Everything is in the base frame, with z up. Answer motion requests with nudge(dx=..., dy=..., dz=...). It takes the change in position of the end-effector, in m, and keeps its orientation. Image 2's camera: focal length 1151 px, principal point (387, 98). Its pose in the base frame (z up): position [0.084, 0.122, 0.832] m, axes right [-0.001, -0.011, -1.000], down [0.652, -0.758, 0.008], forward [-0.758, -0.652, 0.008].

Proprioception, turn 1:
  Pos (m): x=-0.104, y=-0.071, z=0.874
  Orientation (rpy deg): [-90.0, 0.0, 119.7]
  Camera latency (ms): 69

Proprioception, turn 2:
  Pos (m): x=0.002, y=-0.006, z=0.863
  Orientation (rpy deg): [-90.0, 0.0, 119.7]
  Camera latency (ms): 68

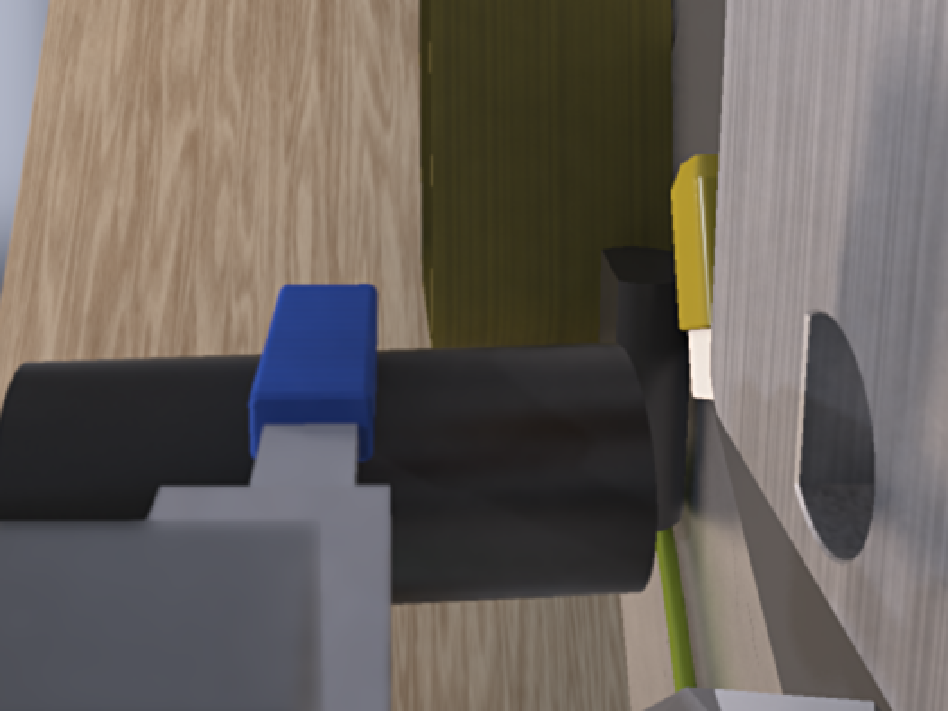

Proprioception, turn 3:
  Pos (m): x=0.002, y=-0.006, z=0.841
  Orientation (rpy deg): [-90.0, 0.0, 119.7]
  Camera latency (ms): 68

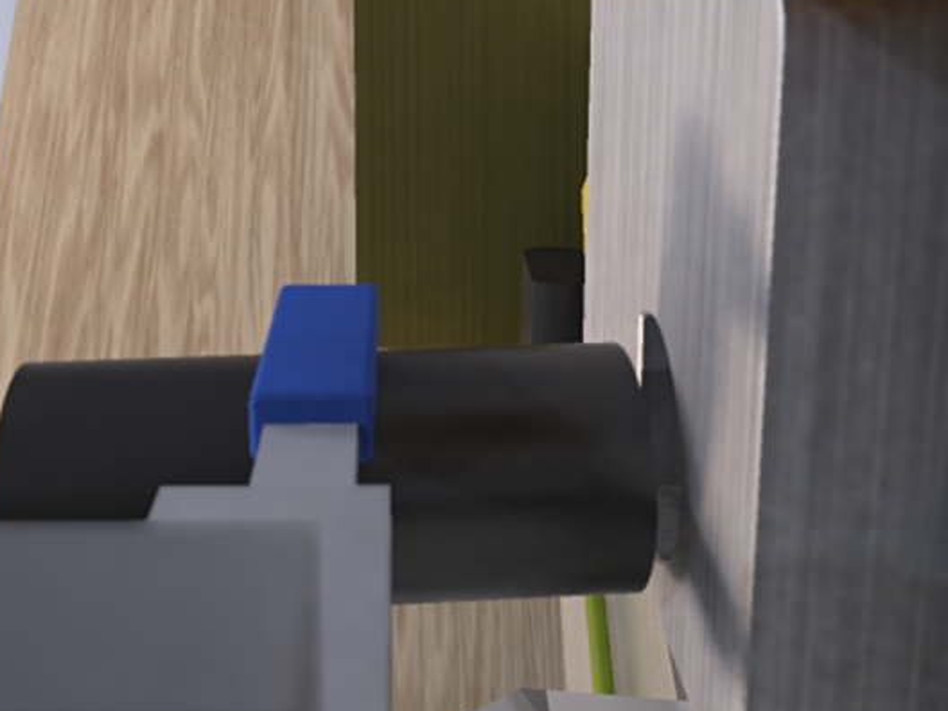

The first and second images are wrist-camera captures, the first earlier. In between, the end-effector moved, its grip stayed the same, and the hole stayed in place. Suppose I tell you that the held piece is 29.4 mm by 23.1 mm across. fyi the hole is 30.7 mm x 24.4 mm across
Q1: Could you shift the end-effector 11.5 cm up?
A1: nudge(dx=0.000, dy=0.000, dz=0.115)

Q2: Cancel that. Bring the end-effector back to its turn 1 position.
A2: nudge(dx=-0.106, dy=-0.065, dz=0.033)
